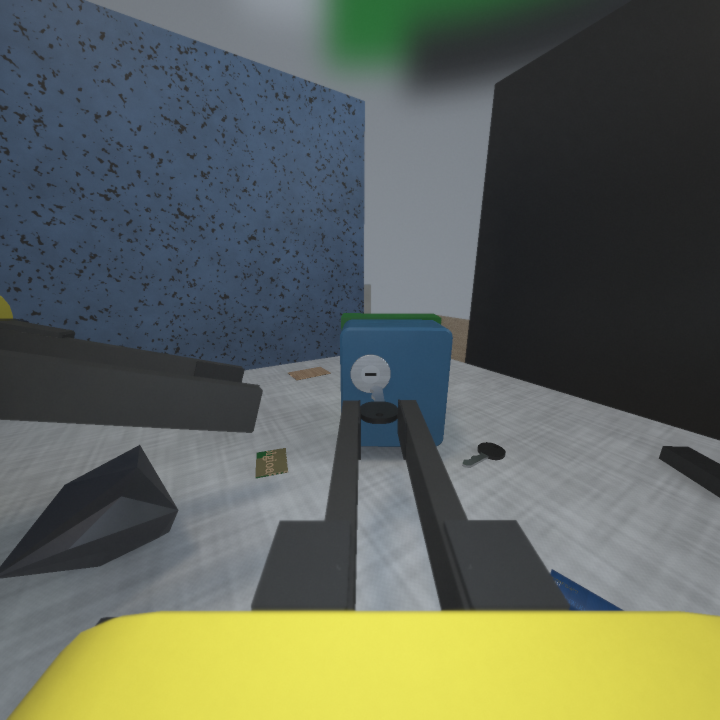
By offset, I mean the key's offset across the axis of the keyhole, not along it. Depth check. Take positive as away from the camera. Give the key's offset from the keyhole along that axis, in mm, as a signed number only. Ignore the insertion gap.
+3
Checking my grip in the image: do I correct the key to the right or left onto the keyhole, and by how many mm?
Left, 3 mm
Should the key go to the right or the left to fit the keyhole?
It should go to the left.
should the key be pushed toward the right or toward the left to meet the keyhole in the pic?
toward the left
